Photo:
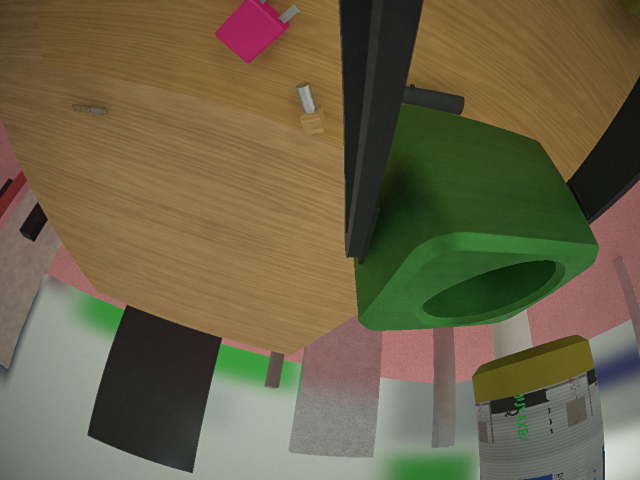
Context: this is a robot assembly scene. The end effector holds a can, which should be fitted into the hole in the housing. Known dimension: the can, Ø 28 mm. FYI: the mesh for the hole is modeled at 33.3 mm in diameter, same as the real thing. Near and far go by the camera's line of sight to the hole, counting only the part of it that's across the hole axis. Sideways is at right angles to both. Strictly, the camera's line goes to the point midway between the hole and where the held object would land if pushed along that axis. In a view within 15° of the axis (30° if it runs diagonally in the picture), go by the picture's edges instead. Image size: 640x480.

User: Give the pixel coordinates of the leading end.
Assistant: [529, 353]
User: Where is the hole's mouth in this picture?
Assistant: [493, 300]
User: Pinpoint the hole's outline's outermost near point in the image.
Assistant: [483, 277]
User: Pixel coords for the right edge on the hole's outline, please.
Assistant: [558, 276]
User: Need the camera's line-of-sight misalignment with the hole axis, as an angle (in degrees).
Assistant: 74
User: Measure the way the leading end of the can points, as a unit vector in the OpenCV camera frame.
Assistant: [-0.02, -0.84, 0.54]
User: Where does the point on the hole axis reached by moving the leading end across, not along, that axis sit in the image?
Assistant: [505, 359]
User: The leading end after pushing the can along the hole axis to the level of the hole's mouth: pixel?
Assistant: [515, 296]
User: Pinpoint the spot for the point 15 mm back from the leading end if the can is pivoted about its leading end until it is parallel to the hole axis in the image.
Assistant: [539, 418]
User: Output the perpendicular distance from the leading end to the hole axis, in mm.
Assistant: 6.3
